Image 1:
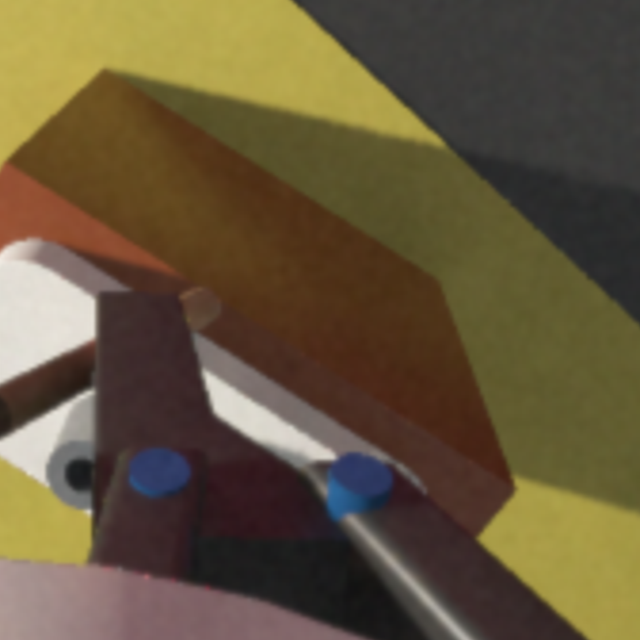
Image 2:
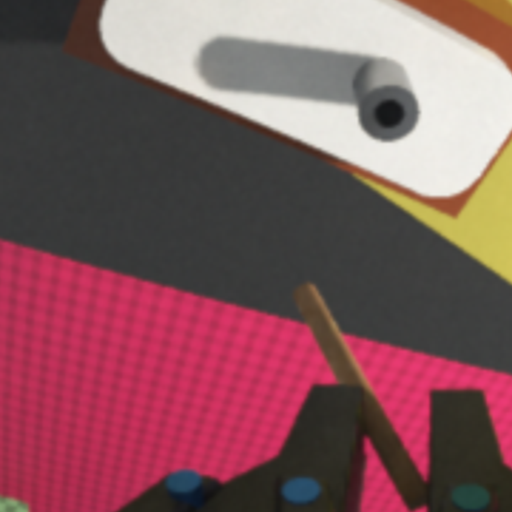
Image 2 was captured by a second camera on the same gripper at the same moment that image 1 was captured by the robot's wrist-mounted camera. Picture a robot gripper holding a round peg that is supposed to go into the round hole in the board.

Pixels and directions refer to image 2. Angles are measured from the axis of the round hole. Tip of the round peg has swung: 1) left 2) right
1
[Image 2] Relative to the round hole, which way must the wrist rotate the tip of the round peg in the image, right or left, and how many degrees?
Right, 19 degrees
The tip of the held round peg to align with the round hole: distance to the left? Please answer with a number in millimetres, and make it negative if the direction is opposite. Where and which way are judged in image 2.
-19
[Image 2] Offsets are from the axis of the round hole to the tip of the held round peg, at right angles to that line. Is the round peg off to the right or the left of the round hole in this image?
The left
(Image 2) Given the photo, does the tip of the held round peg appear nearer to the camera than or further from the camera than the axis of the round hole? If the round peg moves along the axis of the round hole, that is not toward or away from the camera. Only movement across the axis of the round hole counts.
Further
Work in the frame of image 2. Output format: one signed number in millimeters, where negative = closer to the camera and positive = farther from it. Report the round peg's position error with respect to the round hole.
31
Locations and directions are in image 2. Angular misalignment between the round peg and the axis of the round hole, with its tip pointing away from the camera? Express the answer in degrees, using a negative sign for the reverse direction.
-8
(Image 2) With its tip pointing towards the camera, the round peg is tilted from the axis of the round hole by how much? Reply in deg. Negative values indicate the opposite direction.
8
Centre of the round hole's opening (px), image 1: (82, 475)
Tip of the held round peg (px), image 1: (204, 305)
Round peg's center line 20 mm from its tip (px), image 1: (134, 341)
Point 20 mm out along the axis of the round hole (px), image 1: (53, 555)
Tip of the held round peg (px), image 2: (304, 292)
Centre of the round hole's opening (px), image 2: (389, 114)
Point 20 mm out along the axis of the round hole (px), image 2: (402, 166)
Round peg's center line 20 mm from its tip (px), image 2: (344, 368)
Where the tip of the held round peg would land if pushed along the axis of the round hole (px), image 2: (303, 264)
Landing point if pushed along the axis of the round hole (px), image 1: (209, 280)
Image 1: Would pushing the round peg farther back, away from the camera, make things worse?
No
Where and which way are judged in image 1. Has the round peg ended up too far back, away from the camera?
No
